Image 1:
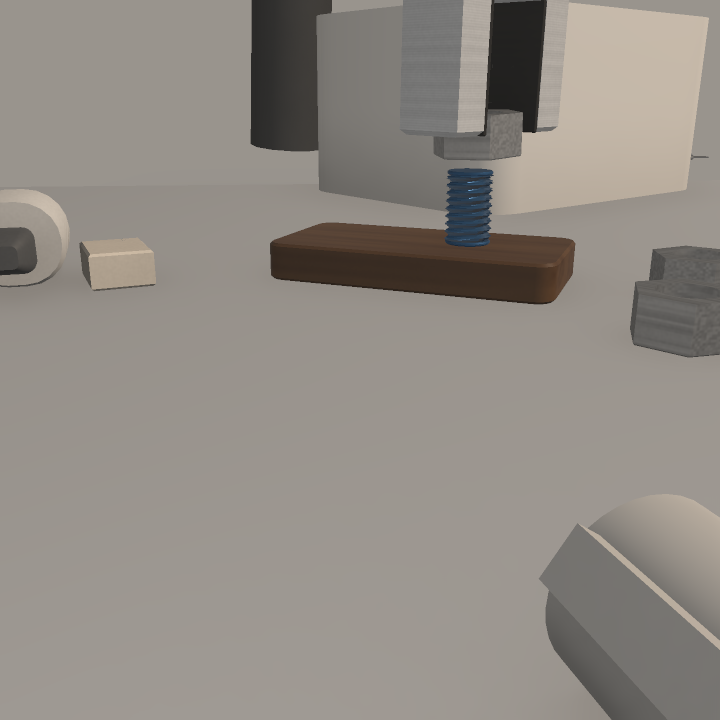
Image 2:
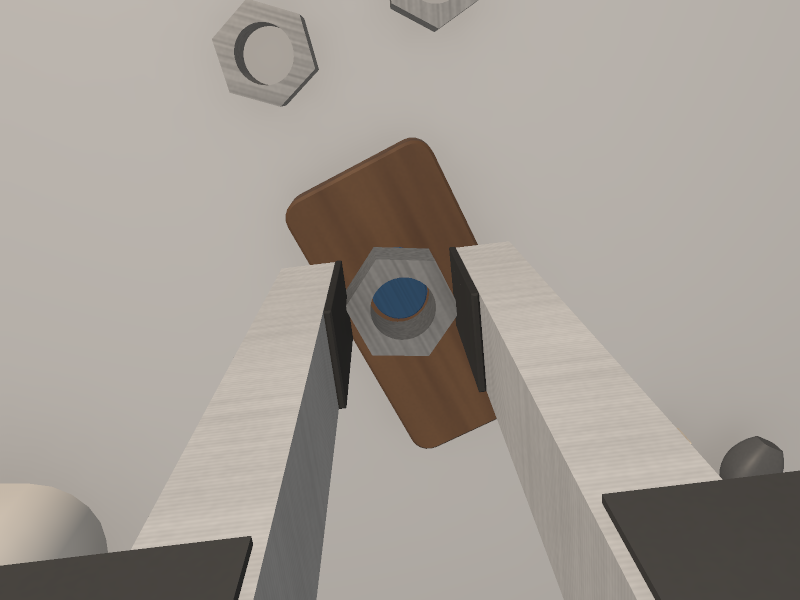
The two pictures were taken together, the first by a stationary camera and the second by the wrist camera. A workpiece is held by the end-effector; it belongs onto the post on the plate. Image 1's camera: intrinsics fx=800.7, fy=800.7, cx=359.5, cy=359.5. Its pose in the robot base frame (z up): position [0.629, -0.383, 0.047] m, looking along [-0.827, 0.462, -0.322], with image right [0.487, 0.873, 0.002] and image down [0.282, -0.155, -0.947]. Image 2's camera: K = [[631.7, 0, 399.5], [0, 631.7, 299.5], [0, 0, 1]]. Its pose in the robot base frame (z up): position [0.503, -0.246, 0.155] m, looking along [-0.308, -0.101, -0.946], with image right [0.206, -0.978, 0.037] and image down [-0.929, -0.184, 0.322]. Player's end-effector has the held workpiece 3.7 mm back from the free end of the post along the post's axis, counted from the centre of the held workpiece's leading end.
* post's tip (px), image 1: (470, 170)
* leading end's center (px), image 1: (476, 155)
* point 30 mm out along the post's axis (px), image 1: (476, 41)
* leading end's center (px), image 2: (398, 293)
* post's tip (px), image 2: (399, 293)
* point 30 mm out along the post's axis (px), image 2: (406, 350)
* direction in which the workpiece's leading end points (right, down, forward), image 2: [-0.09, -0.31, 0.95]
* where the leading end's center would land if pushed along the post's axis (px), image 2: (398, 287)
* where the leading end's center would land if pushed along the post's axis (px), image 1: (475, 170)
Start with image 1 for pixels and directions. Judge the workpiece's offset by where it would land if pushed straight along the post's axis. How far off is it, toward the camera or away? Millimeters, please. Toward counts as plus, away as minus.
+1 mm
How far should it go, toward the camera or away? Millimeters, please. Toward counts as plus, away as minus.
-1 mm
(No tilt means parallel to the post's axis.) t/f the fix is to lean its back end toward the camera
false
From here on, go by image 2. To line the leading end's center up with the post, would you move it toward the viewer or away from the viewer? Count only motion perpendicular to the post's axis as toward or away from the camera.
away
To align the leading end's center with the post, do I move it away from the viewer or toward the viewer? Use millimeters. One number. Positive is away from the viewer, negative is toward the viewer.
1
